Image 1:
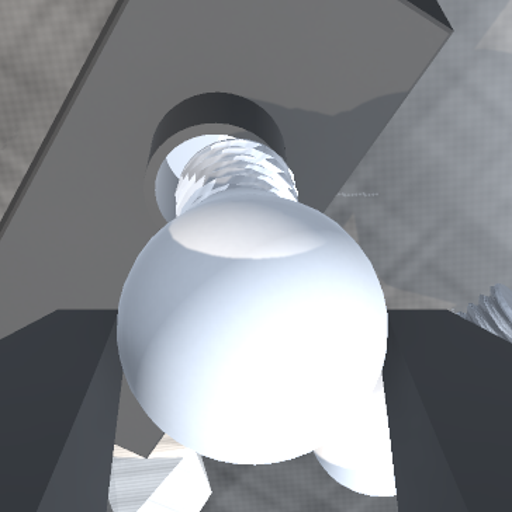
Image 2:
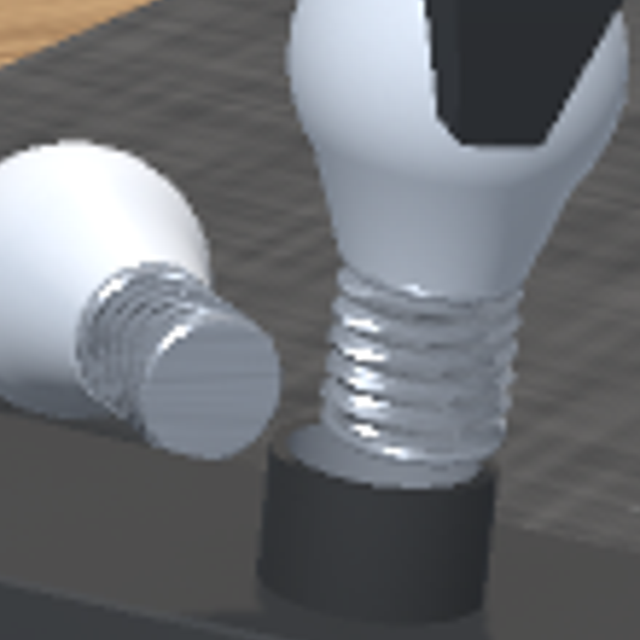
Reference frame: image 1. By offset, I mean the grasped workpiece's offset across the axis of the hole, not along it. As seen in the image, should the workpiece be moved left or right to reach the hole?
Left
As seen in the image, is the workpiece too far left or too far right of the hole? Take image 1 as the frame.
Too far right
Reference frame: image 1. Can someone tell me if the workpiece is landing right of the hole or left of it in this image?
It's landing right of it.
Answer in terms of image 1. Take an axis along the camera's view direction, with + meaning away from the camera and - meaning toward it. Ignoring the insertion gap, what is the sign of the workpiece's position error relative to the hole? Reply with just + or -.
-
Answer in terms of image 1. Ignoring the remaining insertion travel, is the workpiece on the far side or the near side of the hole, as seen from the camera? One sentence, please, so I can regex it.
It is on the near side.
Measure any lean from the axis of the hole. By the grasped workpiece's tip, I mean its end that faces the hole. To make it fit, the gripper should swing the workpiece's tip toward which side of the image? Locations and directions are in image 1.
Right
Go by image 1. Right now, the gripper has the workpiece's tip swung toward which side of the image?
Left
